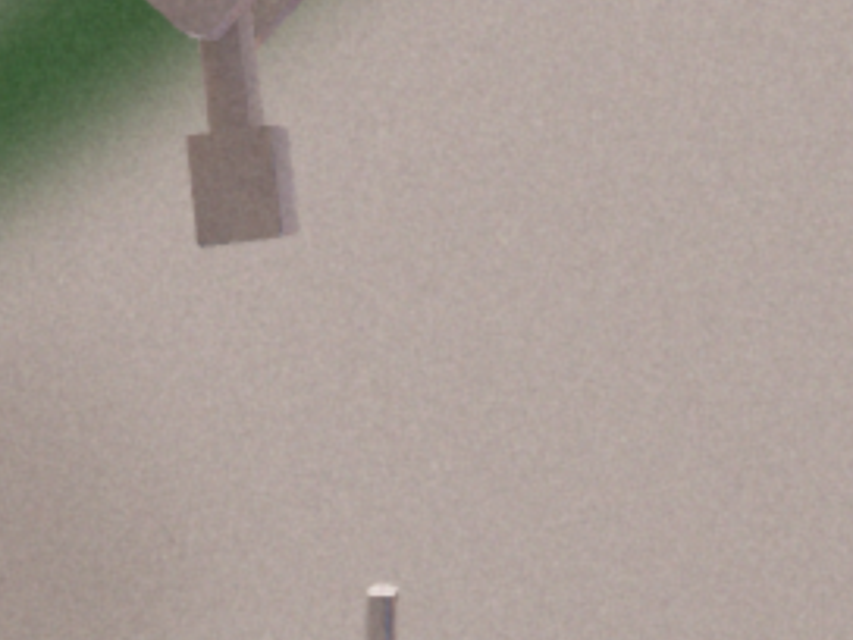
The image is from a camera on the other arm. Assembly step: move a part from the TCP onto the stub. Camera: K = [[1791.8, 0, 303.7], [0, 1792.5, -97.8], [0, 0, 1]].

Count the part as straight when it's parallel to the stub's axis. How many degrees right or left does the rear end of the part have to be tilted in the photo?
9° right.
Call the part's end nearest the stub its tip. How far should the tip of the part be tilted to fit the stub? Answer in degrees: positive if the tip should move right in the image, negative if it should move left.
-9°
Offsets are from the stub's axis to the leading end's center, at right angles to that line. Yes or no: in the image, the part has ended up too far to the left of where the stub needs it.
Yes
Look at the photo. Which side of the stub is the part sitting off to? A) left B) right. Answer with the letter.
A
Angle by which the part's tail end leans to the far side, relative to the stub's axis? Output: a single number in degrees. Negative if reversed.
-1
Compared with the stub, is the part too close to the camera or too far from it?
Too close
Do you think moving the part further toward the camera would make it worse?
Yes
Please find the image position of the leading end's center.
(250, 240)
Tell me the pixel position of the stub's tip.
(382, 590)
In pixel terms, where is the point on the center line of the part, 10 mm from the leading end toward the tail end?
(236, 124)
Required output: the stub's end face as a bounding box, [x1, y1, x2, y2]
[366, 585, 397, 596]
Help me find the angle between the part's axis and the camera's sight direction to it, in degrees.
89°
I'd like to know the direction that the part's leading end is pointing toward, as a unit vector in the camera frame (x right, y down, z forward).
[0.12, 0.98, -0.16]
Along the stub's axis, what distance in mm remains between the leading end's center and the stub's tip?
29 mm
